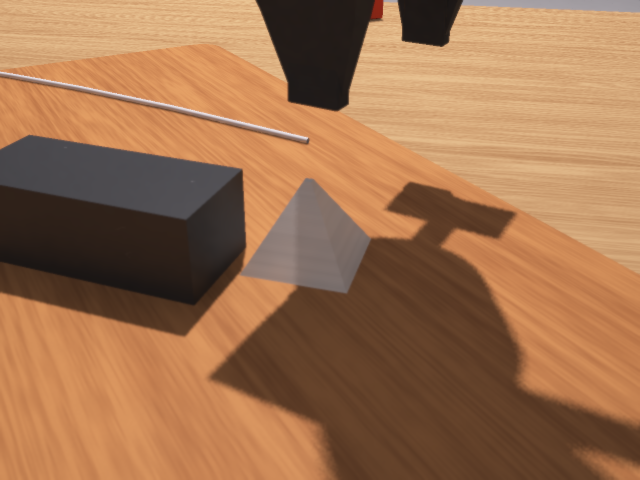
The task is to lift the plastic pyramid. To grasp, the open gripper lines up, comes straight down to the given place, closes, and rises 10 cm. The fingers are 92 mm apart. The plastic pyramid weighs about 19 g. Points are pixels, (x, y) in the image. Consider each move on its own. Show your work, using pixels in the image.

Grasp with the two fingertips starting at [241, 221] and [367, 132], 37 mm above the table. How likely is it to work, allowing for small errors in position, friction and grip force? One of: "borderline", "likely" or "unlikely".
Way in: clear.
Between the pads: nothing. They close 4 mm short of it.
Answer: unlikely

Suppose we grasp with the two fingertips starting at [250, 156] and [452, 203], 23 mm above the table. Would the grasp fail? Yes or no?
Way in: clear.
Between the pads: nothing. They close 11 mm to the side of it.
Answer: Yes
